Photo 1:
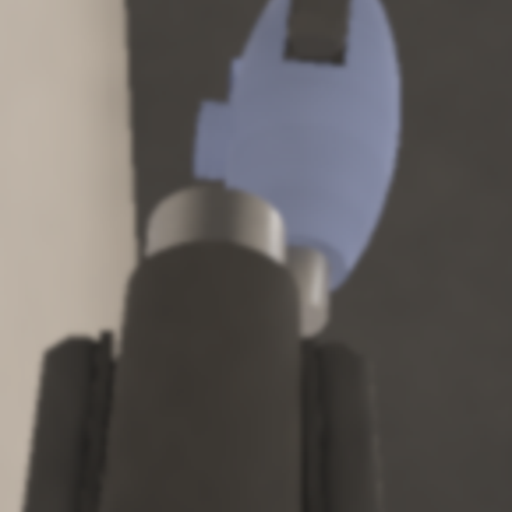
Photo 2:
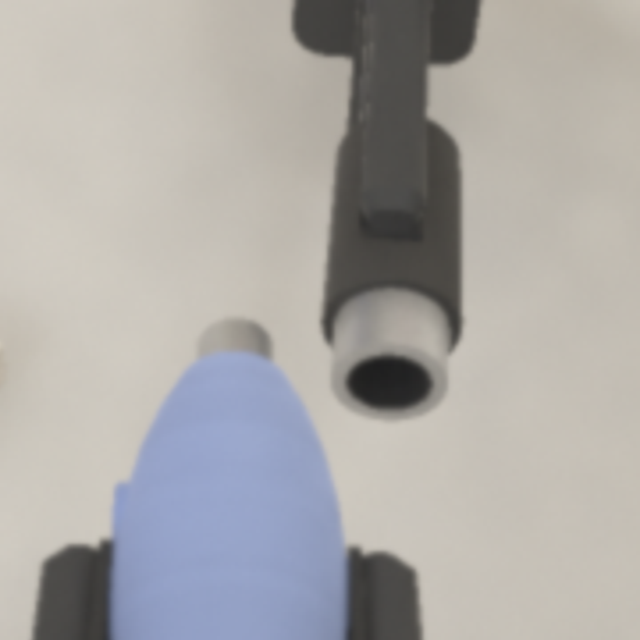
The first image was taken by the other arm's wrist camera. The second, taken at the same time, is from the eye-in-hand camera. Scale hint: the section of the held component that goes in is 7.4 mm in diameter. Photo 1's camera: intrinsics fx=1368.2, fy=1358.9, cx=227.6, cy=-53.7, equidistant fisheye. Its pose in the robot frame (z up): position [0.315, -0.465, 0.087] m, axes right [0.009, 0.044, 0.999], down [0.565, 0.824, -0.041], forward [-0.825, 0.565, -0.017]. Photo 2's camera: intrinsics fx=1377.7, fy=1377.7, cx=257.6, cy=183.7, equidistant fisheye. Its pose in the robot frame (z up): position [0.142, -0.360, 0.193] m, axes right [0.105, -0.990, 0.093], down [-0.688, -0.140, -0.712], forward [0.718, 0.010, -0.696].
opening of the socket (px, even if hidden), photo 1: (216, 233)
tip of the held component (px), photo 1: (288, 318)
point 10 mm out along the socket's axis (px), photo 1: (220, 158)
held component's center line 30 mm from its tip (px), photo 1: (315, 105)
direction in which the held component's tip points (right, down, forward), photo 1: [-0.13, 0.63, -0.76]
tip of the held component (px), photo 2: (235, 344)
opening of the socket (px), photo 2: (389, 383)
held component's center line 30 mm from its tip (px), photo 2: (229, 592)
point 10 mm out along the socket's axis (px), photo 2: (385, 460)
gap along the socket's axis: 3 mm
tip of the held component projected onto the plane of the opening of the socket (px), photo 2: (239, 320)
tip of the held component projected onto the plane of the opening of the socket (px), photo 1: (288, 343)
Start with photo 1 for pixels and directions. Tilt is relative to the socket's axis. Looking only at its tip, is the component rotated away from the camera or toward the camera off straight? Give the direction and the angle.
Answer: Away from the camera, 5.2°
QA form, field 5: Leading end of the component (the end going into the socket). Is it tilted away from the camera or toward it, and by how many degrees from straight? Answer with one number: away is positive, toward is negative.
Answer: 5.2°
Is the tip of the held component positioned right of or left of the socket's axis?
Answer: right
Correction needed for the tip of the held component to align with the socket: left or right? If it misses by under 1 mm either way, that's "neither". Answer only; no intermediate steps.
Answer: left
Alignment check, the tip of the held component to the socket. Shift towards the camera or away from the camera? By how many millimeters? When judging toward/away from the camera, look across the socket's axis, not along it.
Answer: towards, 16 mm
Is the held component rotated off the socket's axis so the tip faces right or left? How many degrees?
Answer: left, 5.6 degrees
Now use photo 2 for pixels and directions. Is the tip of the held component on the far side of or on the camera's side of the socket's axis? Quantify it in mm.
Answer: camera's side, 7 mm
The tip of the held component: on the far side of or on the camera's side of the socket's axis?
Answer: camera's side
